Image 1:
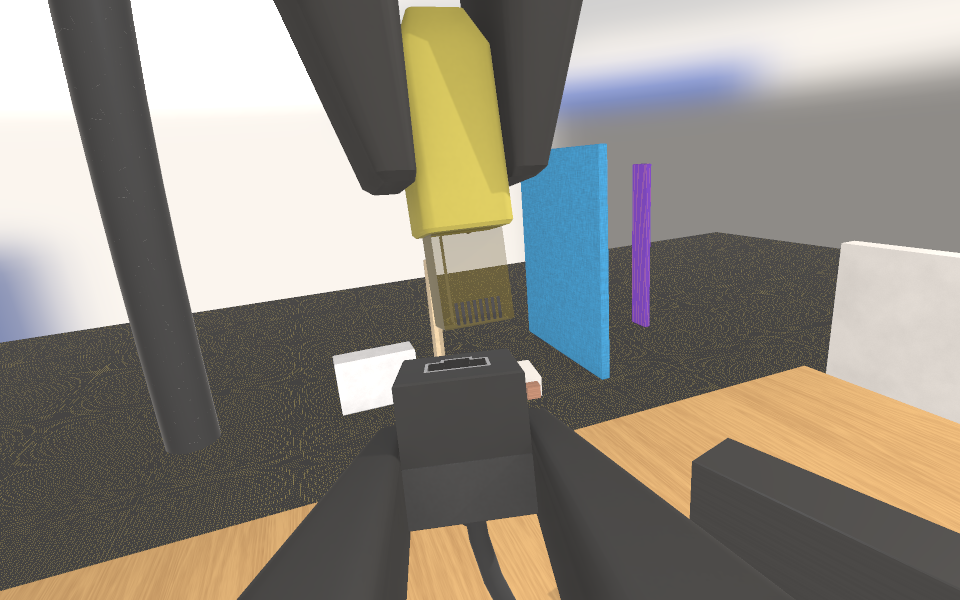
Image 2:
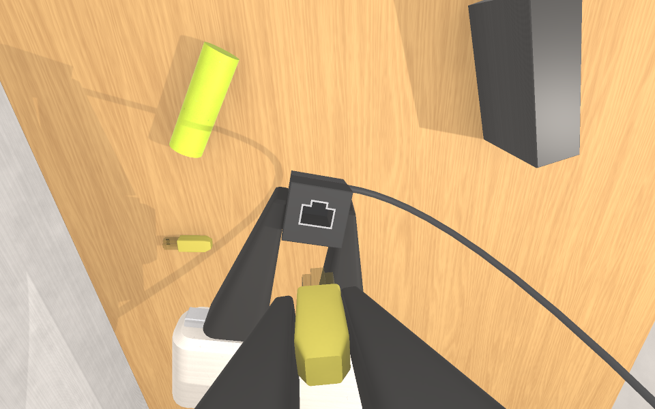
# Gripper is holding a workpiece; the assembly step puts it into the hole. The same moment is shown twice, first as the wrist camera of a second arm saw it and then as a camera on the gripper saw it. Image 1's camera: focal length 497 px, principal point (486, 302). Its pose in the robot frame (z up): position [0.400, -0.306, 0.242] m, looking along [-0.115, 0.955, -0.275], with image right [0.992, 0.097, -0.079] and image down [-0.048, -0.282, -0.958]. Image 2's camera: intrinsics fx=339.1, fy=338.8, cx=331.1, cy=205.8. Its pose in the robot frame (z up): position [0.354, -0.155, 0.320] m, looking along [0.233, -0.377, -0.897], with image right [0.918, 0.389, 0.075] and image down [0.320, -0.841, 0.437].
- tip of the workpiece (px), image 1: (474, 323)
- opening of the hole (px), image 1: (457, 364)
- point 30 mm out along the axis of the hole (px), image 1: (441, 220)
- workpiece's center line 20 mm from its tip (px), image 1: (456, 200)
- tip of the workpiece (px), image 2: (318, 280)
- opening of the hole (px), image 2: (317, 216)
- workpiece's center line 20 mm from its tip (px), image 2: (319, 309)
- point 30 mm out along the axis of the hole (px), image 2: (323, 244)
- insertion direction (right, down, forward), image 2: [-0.11, -0.26, 0.96]
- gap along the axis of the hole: 11 mm
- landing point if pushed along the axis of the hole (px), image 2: (316, 268)
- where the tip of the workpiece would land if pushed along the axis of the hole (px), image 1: (481, 389)

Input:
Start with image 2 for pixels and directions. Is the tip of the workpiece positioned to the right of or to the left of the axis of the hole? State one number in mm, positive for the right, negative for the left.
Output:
-4

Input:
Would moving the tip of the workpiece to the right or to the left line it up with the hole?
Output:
right

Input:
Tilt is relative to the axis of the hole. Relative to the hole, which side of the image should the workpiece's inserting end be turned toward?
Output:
Left

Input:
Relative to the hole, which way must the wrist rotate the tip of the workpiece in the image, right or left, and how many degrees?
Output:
Left, 2 degrees

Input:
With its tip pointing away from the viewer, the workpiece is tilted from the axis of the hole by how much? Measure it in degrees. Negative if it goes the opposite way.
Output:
+1

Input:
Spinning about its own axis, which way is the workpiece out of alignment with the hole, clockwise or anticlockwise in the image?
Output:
It's out anticlockwise.

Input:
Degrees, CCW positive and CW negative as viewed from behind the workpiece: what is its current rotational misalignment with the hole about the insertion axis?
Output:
14°

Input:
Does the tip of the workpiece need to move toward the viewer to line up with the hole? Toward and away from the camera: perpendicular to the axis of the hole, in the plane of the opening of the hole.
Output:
yes
